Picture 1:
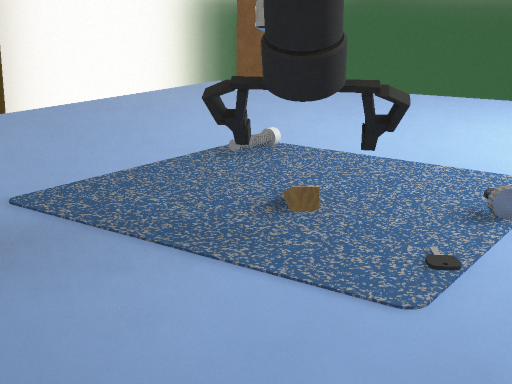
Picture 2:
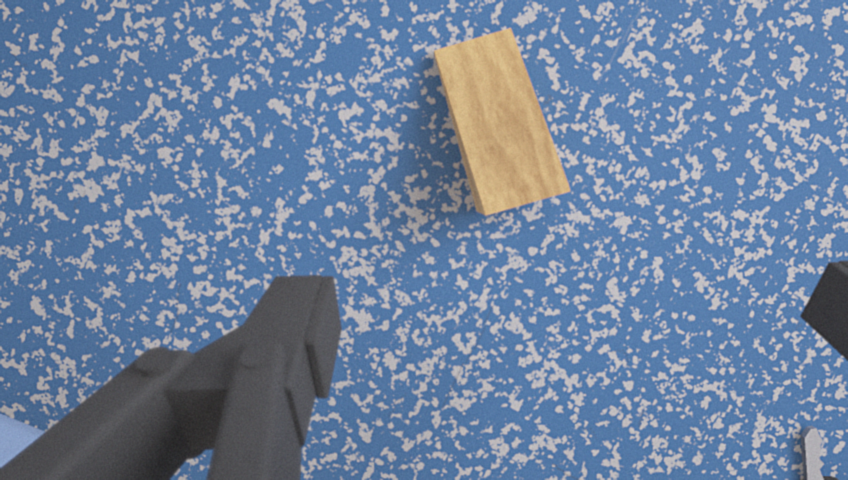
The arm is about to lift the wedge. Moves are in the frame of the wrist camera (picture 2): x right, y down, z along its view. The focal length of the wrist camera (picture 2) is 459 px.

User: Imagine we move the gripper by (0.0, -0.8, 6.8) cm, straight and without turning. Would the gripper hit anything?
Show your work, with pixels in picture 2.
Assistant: Path of the gripper's tip: (575, 296) to (510, 250)
Height above the table: 6.6 cm to -0.2 cm
After 6.4 cm, a finger hits the table at (365, 273).
Answer: Yes

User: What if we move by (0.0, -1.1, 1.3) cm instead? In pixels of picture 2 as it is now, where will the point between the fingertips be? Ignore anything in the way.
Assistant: (556, 243)

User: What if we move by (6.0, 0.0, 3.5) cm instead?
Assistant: (747, 280)

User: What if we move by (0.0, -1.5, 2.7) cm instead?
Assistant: (541, 224)

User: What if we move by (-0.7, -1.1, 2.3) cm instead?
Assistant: (517, 240)
